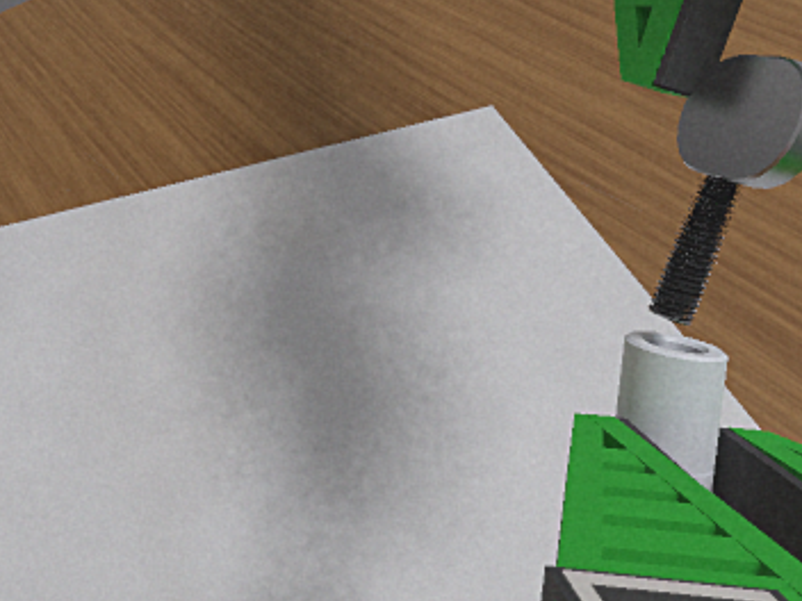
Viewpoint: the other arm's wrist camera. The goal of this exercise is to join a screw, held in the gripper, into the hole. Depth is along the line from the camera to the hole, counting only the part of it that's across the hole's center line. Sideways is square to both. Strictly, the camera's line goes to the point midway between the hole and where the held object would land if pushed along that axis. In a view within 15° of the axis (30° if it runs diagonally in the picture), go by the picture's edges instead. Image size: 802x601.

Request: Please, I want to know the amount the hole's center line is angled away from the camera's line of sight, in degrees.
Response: 76.8
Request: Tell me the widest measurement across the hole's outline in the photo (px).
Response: 59
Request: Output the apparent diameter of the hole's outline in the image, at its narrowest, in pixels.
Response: 11
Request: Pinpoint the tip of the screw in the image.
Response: [669, 317]
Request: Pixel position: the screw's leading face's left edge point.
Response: [647, 309]
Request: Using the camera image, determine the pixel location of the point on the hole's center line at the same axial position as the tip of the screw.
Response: [678, 316]
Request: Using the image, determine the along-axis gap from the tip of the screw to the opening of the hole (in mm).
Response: 3.4
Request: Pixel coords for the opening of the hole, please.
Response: [674, 343]
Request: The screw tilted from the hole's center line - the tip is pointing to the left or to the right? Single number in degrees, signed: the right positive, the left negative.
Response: -11.9
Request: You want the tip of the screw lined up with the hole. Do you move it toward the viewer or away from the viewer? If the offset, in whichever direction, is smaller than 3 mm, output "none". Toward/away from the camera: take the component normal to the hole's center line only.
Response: none
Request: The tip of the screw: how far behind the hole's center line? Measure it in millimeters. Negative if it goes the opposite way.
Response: -1.2
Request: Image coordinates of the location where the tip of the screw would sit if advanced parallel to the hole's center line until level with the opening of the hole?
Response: [665, 344]
